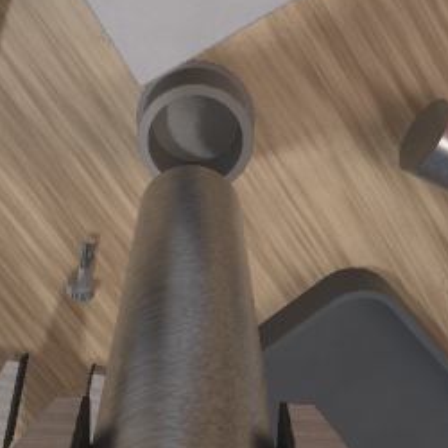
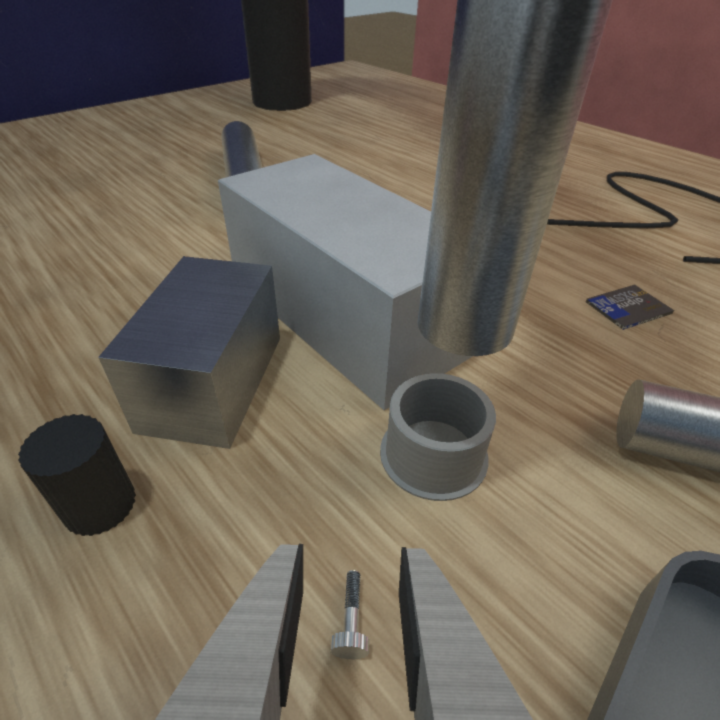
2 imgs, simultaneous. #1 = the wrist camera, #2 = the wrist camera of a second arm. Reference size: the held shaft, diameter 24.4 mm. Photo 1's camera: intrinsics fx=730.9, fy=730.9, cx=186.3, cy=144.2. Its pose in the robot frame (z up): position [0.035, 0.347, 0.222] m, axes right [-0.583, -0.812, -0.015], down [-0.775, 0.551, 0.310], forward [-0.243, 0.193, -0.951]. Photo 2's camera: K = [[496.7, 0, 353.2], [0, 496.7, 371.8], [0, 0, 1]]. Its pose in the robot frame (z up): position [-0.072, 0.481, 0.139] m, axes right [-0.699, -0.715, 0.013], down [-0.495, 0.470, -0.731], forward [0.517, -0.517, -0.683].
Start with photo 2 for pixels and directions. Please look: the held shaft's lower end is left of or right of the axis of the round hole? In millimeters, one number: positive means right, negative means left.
+1
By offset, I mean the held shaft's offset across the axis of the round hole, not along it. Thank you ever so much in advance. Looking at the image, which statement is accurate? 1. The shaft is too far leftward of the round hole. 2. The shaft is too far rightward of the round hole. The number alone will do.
2
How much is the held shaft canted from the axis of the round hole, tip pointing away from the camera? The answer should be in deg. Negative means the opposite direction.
0
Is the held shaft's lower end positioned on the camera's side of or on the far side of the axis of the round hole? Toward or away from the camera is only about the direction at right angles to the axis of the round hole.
camera's side
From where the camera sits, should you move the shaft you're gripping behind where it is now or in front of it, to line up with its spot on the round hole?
Behind
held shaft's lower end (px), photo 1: [190, 213]
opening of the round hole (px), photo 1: [195, 141]
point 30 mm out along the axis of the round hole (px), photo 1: [194, 178]
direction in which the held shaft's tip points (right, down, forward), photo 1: [0.02, -0.31, 0.95]
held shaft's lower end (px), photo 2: [465, 325]
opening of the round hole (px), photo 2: [442, 408]
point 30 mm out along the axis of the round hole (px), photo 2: [457, 334]
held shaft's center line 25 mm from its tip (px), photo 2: [483, 235]
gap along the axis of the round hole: 38 mm
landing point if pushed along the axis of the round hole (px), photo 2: [444, 422]
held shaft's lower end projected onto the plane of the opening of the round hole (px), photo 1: [191, 160]
